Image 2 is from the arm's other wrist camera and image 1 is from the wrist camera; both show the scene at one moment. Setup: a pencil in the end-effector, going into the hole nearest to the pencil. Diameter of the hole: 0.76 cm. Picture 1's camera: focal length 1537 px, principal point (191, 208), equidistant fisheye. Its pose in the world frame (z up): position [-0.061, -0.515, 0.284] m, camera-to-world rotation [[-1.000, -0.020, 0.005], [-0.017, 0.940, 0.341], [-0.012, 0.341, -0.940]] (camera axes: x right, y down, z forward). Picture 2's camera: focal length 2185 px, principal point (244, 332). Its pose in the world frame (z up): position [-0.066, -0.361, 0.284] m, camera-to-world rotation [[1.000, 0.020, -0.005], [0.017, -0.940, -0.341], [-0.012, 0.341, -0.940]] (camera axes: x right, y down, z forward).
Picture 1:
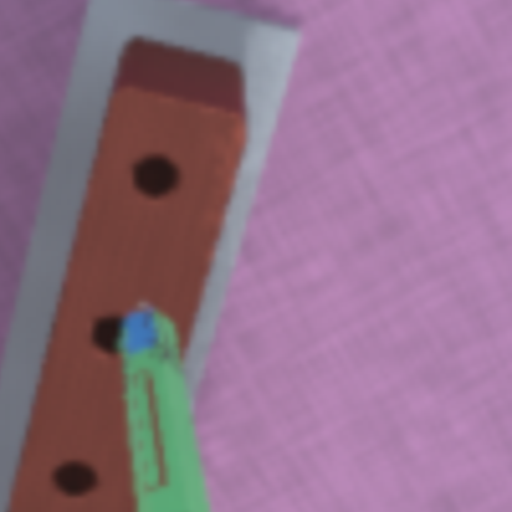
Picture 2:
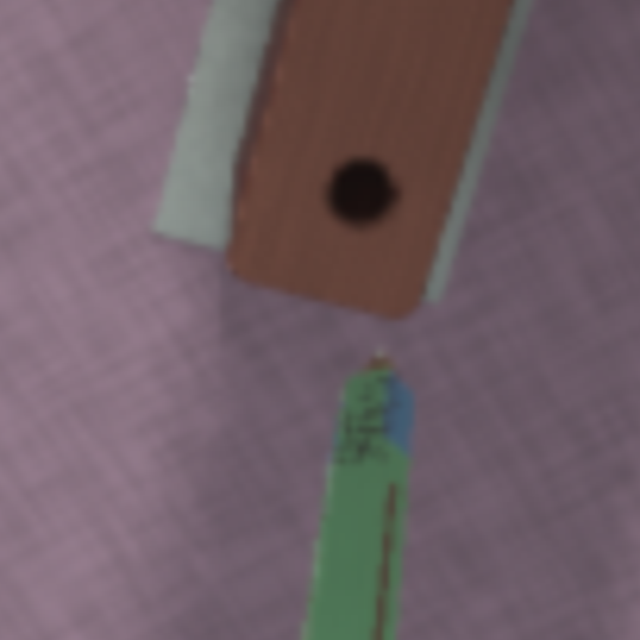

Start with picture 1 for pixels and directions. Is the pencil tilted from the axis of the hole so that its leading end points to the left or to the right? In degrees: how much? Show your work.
Leading end at (142, 303)
50 mm back along its center line: (167, 466)
If it were straight, that would be at (123, 491)
The difference has a component of 41.0 px to the right
At about 9.48 px/mm, that's 41.0 / 9.48 = 4.3 mm
Its rear end leans asin(4.3 / 50) = 5° that way, so its leading end points to the left
Final answer: Left, 5°
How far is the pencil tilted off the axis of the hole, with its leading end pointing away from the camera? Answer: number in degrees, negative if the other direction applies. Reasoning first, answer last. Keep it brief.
If it were straight, the pencil would be seen about 24° from end-on
It's seen about 20° from end-on
Its rear end leans 24 - 20 = 4° nearer to the camera, so its leading end points further from the camera
Final answer: +4
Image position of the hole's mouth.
(154, 178)
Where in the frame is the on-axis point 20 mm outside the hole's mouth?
(150, 220)
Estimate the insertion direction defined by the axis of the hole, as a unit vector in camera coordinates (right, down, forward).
[0.01, -0.34, 0.94]
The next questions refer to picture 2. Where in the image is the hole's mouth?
(362, 193)
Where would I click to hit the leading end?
(382, 351)
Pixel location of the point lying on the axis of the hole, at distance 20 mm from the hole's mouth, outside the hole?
(369, 246)
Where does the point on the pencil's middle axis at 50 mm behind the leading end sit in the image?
(349, 630)
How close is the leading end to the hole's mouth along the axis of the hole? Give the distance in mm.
Can't tell exactly at this size: probably 46 to 73 mm. A closer look would help.
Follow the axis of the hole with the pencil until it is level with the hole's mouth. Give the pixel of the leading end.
(360, 193)
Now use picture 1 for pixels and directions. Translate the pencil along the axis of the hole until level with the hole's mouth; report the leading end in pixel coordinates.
(155, 178)
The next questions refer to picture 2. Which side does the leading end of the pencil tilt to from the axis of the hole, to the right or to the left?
Right
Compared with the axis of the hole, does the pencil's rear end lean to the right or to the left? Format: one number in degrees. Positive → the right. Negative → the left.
-6
